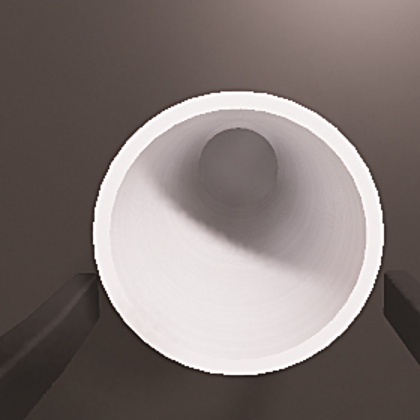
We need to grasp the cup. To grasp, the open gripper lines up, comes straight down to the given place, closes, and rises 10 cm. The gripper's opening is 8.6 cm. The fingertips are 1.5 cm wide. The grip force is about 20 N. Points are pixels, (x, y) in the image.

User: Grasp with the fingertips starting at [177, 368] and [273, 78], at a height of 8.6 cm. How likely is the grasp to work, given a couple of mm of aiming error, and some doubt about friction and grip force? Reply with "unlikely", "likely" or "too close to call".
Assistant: likely
